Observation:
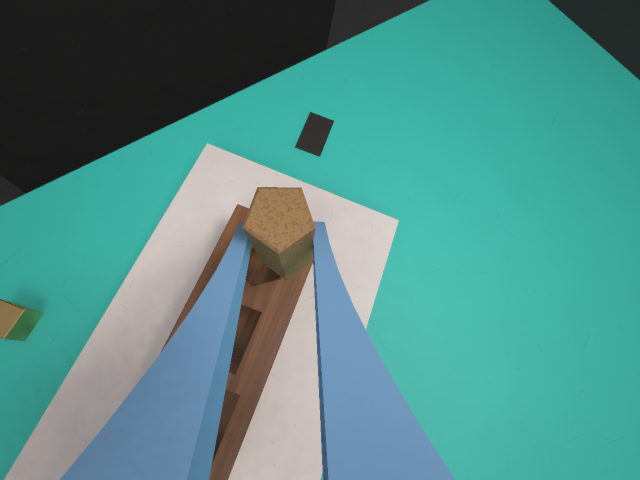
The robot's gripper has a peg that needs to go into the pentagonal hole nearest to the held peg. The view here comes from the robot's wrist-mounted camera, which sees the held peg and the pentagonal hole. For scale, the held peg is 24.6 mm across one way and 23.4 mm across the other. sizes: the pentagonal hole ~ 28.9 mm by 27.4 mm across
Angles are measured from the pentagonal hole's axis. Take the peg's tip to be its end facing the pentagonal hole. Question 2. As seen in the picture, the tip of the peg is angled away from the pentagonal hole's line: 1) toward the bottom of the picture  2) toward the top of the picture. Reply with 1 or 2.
2
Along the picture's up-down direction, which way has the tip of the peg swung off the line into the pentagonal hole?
Upward
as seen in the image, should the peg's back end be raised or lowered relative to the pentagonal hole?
it should be raised.
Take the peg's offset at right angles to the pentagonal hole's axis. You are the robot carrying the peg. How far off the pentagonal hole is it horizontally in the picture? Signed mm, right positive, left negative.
+14 mm
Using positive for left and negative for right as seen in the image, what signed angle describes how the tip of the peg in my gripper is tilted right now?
-5°
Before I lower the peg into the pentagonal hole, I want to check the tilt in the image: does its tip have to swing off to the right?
No
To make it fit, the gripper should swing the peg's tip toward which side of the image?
Left
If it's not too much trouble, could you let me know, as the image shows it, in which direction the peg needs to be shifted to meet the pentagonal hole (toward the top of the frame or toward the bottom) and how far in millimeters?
Toward the top of the frame, 7 mm
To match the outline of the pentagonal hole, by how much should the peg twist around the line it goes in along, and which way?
Clockwise, 22°.
